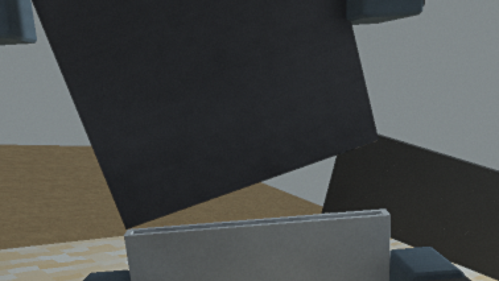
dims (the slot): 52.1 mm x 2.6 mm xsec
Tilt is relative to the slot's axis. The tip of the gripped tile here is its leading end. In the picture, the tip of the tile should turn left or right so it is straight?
left
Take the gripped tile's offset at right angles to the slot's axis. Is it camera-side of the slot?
Yes.
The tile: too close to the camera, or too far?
Too close
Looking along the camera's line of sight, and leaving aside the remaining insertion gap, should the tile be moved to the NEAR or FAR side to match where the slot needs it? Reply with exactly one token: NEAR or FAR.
FAR
